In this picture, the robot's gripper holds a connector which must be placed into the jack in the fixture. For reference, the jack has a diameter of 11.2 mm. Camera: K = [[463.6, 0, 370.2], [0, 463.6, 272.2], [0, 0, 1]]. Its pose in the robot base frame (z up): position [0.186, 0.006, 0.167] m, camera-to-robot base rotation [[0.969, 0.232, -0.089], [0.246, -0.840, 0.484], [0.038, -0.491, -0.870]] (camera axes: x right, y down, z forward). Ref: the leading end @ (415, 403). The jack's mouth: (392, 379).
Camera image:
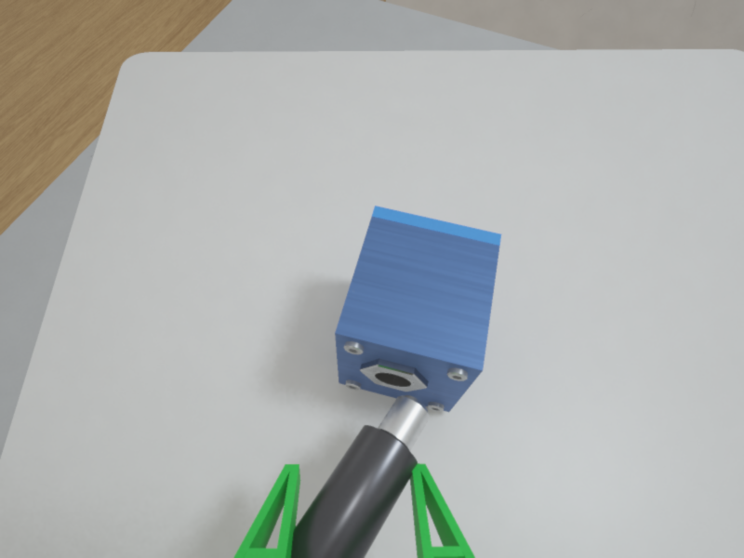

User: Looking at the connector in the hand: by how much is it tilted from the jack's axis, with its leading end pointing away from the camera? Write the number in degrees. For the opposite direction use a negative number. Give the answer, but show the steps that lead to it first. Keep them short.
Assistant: If it were straight, the connector would be seen about 75° from end-on
It's seen about 70° from end-on
Its back end leans 75 - 70 = 5° toward the camera, so its leading end points away from the camera
Answer: 5
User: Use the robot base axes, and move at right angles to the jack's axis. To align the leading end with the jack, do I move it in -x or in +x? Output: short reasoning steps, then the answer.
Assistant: Move right ≈ -8.0 mm, along [1.00, 0.00, 0.04]
Move away from the camera ≈ 3.2 mm, along [0.04, 0.00, -1.00]
x: -8.0 × 1.0 + 3.2 × 0.04 = -7.9 mm
Answer: -x
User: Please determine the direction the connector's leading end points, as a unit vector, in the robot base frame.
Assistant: [0.34, 0.94, -0.08]
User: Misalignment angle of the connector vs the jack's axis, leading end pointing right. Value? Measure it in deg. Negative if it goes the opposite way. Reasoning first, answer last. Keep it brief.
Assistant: Leading end at (415, 403)
30 mm back along its center line: (355, 500)
If it were straight, that would be at (392, 519)
The difference has a component of 39.8 px left
At about 4.0 px/mm, that's 39.8 / 4.0 = 10.0 mm
Its back end leans asin(10.0 / 30) = 19° that way, so its leading end points right
Answer: 19
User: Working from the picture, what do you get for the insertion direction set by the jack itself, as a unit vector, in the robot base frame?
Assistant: [0.00, 1.00, 0.00]
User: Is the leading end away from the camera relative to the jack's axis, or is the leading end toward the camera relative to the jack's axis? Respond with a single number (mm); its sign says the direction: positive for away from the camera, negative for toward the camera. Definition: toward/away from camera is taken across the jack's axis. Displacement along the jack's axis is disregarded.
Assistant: -3.2
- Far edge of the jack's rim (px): (392, 385)
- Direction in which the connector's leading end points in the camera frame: [0.55, -0.67, 0.50]
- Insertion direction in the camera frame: [0.25, -0.84, 0.48]
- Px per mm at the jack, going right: 3.4
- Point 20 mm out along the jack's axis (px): (376, 448)
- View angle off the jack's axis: 73°
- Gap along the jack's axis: 6.2 mm
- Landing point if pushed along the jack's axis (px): (420, 383)
